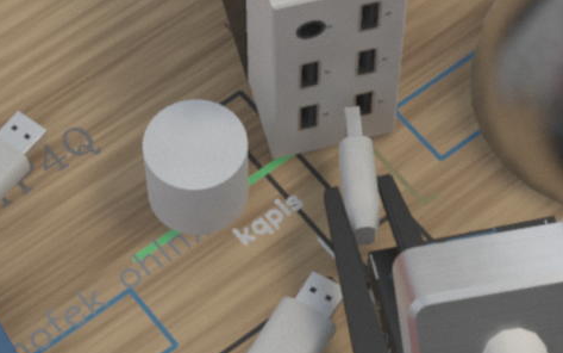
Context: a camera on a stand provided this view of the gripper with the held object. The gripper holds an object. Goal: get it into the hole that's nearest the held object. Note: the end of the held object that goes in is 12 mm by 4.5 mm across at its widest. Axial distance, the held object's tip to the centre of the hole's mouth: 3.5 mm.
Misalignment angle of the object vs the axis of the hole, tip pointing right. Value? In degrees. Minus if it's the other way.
10

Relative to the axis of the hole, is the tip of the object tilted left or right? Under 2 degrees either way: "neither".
Right

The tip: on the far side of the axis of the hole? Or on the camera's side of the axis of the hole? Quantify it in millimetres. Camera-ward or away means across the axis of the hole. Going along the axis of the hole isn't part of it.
Camera's side, 1.2 mm

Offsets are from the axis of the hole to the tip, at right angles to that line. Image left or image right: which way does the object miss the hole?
Image left
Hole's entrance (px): [363, 104]
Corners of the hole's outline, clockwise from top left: [356, 95], [372, 91], [370, 113], [354, 117]
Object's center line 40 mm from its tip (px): [364, 232]
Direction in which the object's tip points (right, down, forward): [-0.07, -0.86, 0.51]
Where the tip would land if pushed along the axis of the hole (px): [348, 107]
